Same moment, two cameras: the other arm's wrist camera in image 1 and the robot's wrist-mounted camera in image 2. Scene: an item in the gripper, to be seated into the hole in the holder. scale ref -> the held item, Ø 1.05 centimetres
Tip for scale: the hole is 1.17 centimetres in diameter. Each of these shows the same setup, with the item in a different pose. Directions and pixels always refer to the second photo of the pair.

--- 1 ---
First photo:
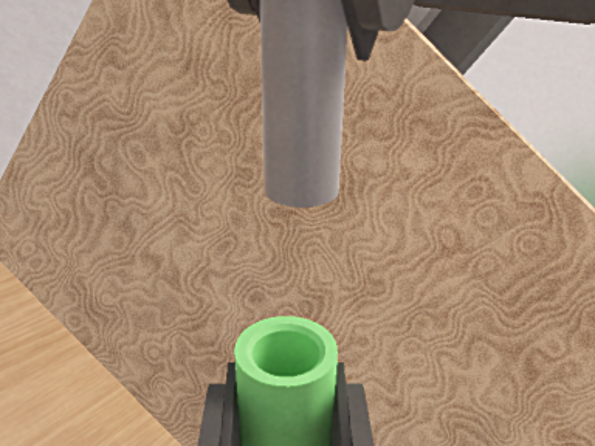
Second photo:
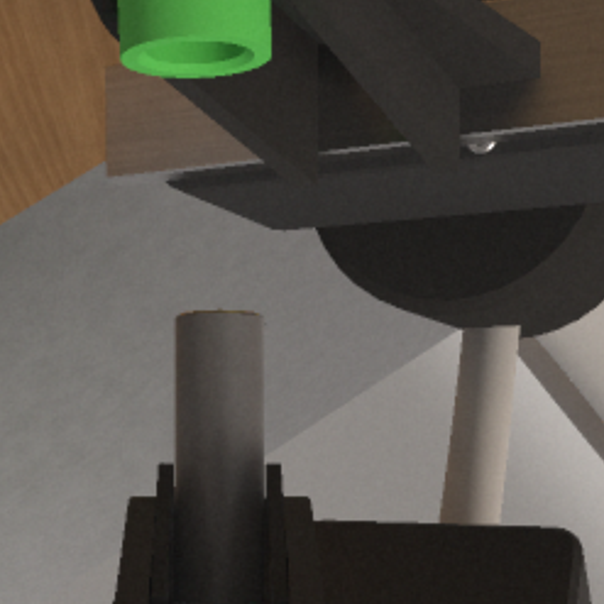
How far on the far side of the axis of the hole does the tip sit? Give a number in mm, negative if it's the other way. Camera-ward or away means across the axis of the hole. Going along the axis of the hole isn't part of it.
-1.3
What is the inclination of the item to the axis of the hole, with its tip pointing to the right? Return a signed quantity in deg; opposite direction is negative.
2
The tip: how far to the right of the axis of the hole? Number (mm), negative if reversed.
1.6
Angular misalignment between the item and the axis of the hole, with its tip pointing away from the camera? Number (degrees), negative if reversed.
5
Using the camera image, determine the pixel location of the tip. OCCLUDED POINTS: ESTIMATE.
(219, 315)
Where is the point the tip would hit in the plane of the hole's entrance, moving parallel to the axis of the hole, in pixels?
(209, 54)

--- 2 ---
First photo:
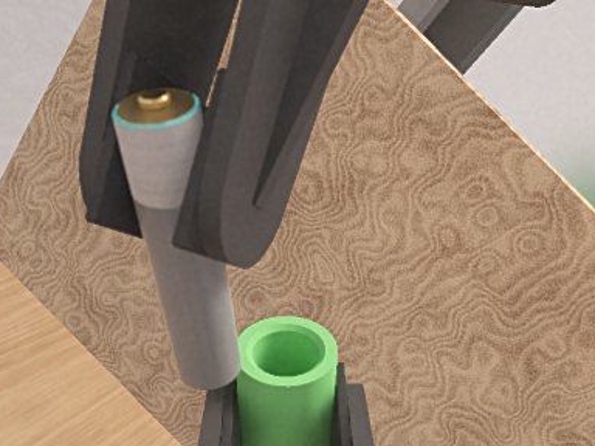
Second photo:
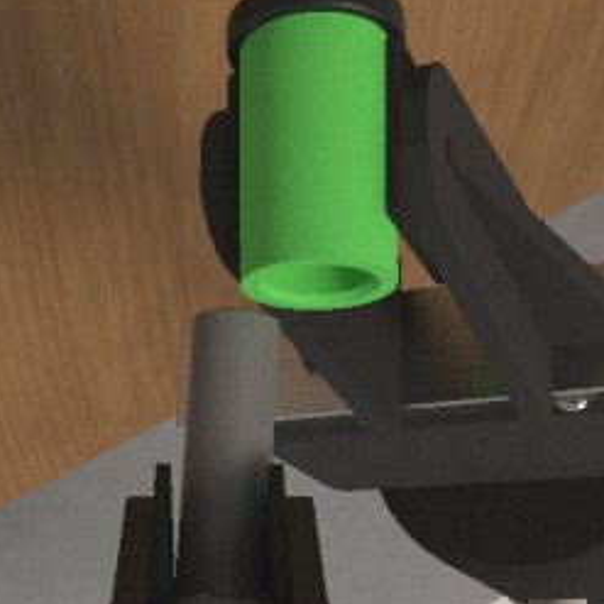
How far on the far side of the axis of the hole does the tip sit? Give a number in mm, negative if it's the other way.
9.7
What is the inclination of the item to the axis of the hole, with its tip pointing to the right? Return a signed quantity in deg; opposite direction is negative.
4
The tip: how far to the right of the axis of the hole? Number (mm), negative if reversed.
-9.5
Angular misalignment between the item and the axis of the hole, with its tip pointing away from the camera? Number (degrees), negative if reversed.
-2
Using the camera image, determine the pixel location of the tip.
(236, 318)
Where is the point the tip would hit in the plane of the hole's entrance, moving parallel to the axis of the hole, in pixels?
(236, 313)

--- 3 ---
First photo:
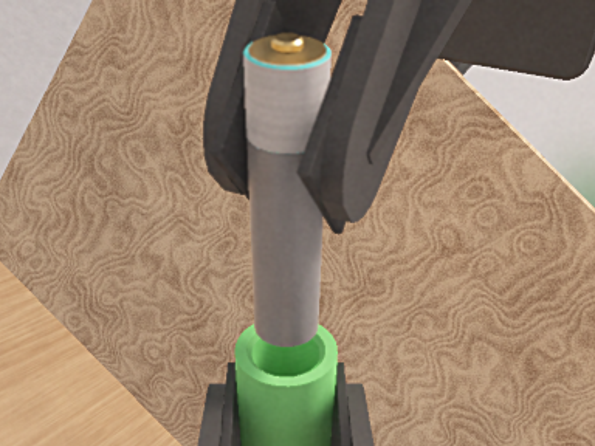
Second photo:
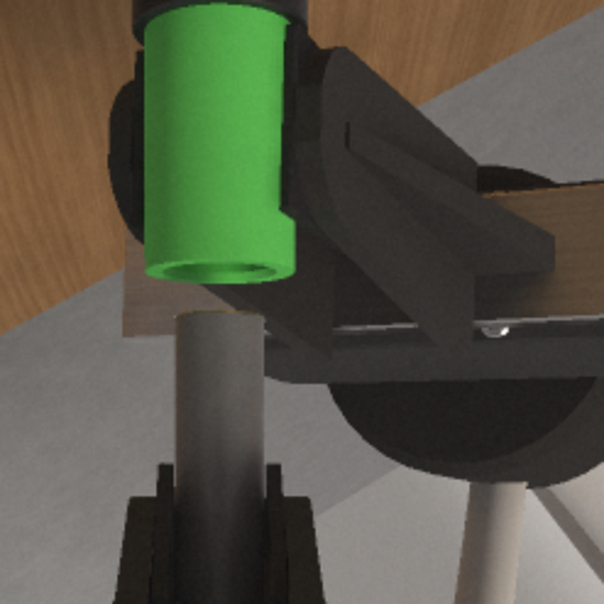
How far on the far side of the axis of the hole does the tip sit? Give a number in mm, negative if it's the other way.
0.0
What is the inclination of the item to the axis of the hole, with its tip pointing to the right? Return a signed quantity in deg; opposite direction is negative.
0
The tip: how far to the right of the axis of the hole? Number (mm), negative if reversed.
0.0
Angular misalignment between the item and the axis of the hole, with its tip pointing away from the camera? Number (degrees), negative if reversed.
0
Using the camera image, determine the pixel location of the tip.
(219, 315)
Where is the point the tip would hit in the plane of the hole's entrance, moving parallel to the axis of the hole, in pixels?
(219, 272)
